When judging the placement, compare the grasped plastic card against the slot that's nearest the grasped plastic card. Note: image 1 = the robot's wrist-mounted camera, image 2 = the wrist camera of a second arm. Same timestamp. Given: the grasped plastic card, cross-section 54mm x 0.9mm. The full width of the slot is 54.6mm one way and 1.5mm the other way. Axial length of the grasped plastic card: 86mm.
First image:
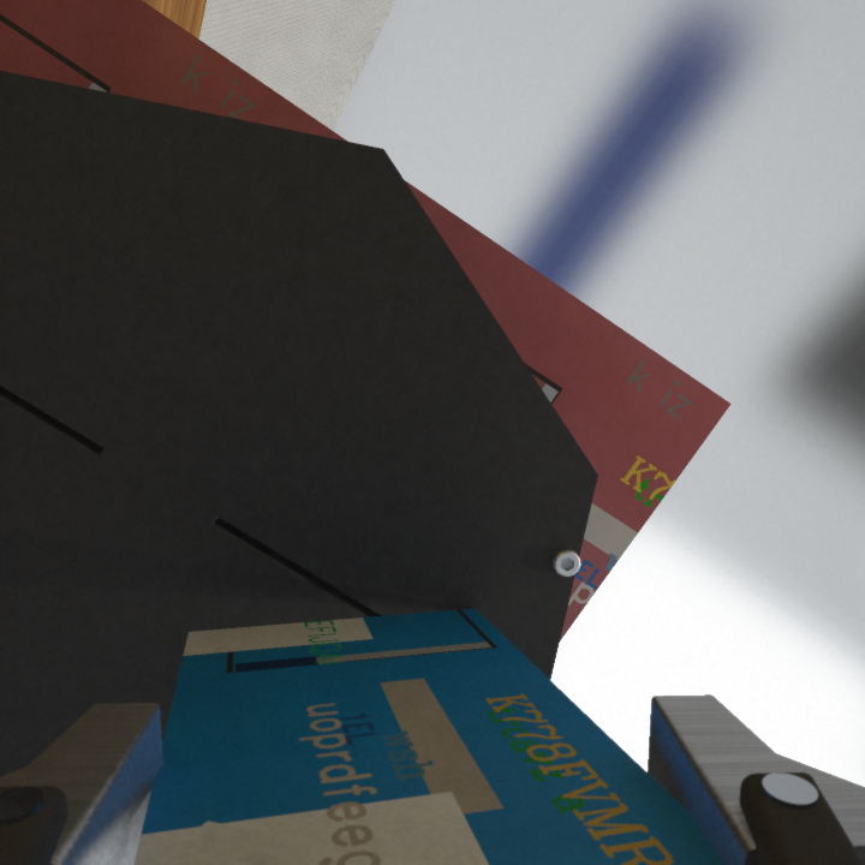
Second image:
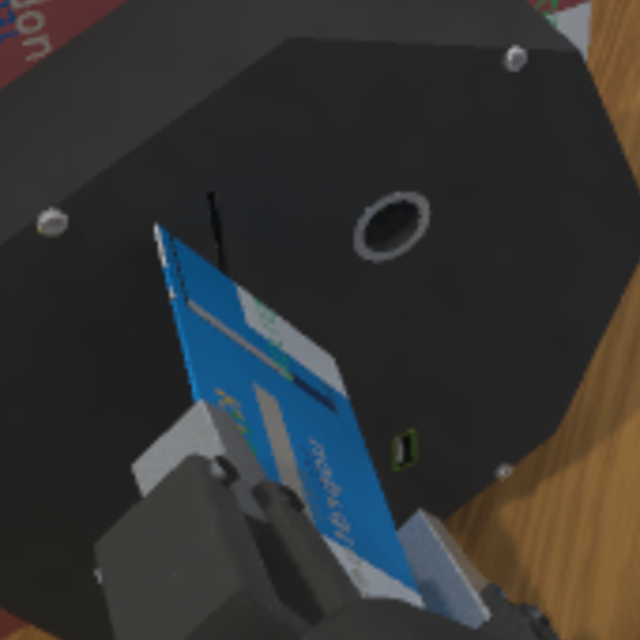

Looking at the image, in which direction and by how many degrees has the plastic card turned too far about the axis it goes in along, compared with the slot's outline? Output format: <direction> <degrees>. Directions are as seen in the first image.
counterclockwise 33
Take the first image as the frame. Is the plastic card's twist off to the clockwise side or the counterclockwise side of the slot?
counterclockwise
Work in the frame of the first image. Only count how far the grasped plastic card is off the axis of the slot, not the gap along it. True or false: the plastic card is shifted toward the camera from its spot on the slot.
False
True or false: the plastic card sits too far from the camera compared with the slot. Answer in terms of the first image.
True
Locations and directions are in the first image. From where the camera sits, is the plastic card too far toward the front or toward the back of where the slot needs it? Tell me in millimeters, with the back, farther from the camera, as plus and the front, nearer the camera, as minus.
+3 mm
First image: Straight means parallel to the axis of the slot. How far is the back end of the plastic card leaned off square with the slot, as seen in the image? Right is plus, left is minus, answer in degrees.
10°
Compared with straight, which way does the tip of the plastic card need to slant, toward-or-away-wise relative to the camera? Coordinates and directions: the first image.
Toward the camera
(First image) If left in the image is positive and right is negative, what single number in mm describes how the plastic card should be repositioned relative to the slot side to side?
+2 mm
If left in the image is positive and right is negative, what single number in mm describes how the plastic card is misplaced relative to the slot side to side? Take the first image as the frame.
-2 mm
